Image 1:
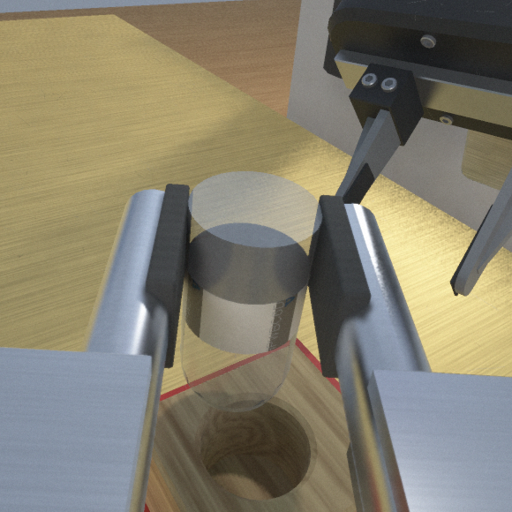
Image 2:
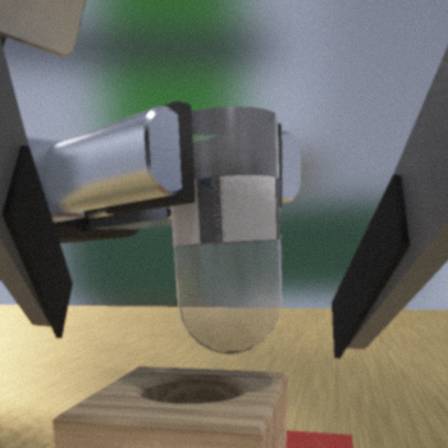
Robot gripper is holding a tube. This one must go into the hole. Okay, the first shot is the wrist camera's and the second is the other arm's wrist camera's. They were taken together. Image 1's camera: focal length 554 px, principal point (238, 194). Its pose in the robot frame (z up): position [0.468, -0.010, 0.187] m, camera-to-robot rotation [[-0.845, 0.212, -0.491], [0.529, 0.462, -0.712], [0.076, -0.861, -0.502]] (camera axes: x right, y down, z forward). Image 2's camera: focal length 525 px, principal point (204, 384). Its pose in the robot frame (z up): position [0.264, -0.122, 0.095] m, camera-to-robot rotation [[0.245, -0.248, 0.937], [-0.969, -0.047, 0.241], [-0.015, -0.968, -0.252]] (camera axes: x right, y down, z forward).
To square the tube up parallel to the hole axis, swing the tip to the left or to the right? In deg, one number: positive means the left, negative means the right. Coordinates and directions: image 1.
-1

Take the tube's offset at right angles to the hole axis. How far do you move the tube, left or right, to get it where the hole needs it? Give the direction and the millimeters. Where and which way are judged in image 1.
8.5 mm right

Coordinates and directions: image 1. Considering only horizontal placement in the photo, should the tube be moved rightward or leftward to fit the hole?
It should be moved rightward.

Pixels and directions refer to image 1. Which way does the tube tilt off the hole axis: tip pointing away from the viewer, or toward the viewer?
away

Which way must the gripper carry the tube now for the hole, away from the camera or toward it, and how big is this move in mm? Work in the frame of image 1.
Toward the camera, 7.7 mm.

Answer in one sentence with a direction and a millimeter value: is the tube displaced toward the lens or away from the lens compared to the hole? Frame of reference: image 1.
It is displaced 7.7 mm away from the lens.
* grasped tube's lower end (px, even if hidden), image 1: (230, 388)
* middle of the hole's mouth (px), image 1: (256, 442)
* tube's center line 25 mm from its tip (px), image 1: (239, 322)
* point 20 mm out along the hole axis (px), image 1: (263, 390)
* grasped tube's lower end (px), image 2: (232, 352)
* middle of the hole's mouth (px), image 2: (192, 387)
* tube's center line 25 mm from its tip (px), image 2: (227, 261)
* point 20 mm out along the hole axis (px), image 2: (191, 318)
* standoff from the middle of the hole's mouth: 10.4 mm
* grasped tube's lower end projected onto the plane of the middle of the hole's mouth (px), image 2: (232, 388)
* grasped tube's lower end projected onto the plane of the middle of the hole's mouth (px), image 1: (228, 413)

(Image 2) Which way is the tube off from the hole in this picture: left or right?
right

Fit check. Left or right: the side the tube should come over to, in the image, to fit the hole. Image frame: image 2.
Left
